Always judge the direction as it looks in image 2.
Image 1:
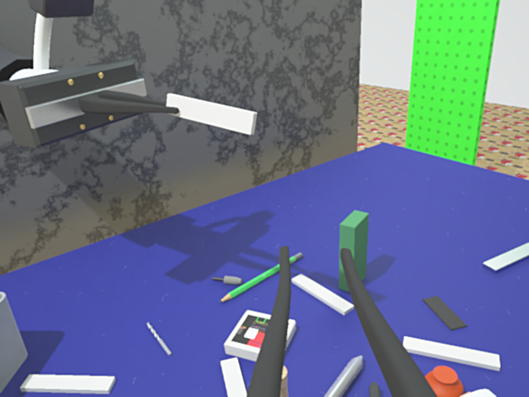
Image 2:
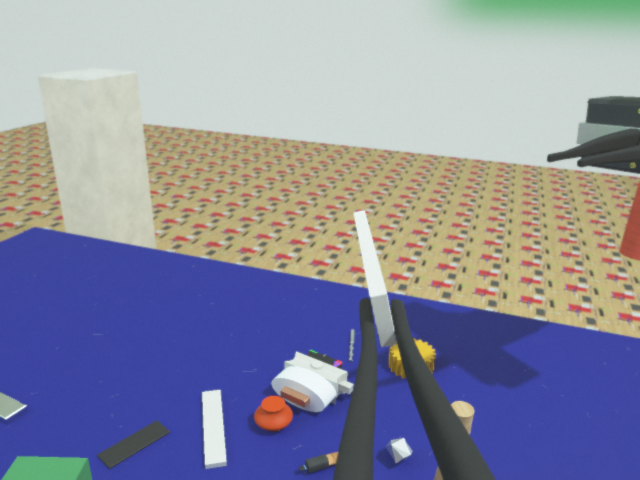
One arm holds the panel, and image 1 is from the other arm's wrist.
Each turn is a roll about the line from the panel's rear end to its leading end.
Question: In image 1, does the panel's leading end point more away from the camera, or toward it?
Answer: Toward
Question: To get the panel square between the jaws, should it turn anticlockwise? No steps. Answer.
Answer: No
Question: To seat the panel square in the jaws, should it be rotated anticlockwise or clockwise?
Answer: Clockwise
